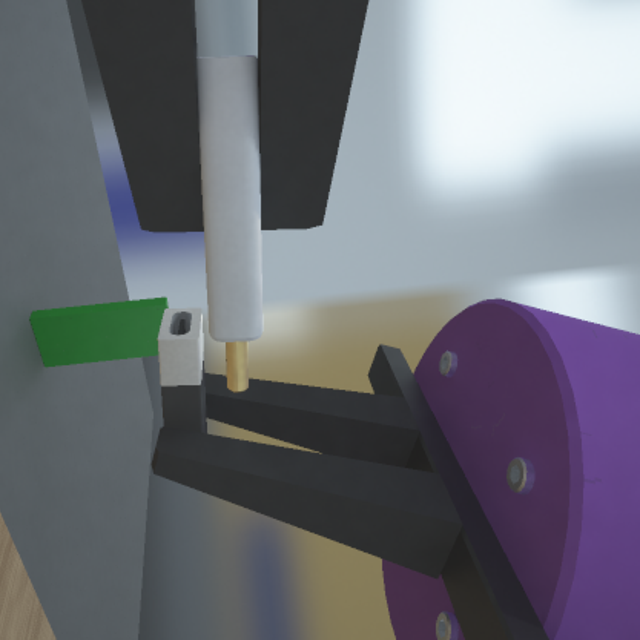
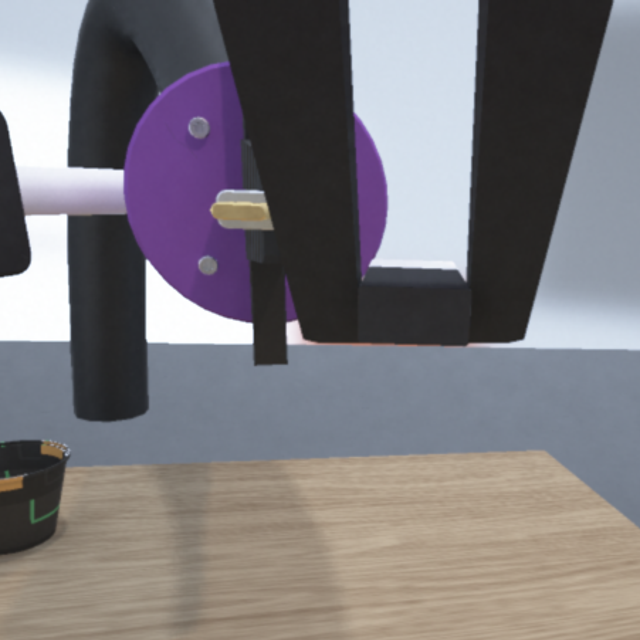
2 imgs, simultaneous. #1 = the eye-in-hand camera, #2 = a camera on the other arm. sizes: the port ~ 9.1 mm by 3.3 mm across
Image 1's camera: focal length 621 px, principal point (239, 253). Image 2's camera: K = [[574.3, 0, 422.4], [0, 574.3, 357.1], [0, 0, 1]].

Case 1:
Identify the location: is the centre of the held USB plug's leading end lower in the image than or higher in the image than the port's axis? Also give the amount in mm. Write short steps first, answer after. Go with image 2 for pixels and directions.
Tip at (238, 211), port at (412, 282)
Gap along the axis ≈ 4.9 mm
Pushed straight in, it lands at (228, 213)
Its miss has a component of 69.6 px up in the image
Scale that way ≈ 6.99 px/mm
Offset = 69.6 / 6.99 = 10.0 mm
=> 10.0 mm higher
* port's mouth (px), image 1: (180, 322)
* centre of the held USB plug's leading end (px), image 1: (237, 375)
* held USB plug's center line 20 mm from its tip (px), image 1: (232, 213)
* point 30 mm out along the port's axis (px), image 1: (170, 137)
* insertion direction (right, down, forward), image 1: [0.02, 0.95, 0.31]
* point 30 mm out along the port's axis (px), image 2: (411, 258)
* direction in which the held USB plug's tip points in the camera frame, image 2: [0.03, 0.27, -0.96]
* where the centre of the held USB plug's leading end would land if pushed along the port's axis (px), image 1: (238, 411)
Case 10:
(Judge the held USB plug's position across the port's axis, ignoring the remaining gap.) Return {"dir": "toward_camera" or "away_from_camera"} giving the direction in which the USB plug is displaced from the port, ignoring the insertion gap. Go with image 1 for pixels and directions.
{"dir": "toward_camera"}
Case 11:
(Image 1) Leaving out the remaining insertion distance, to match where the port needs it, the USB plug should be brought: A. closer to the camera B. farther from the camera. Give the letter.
B
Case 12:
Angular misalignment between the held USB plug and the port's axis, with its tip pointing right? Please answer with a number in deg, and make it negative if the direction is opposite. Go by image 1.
0
